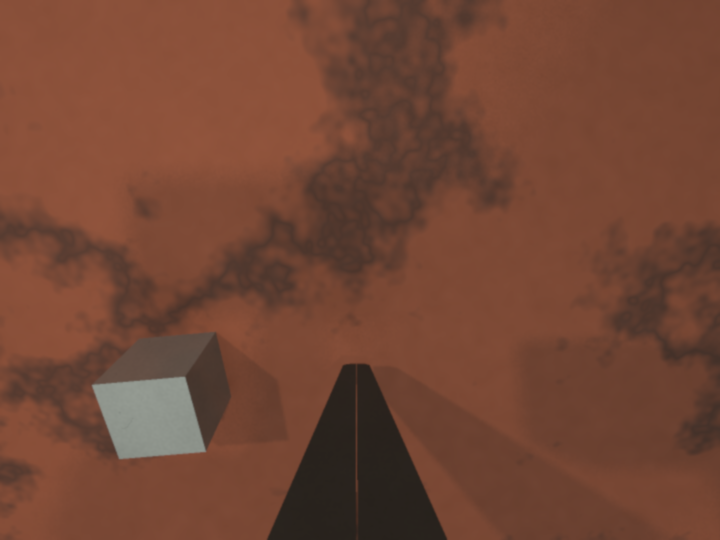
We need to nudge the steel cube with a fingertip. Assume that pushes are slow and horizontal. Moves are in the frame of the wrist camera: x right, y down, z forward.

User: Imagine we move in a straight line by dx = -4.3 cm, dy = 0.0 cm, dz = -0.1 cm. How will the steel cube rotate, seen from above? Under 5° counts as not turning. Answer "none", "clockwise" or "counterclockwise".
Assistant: counterclockwise

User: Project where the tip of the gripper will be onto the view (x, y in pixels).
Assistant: (191, 371)

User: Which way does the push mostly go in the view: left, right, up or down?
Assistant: left
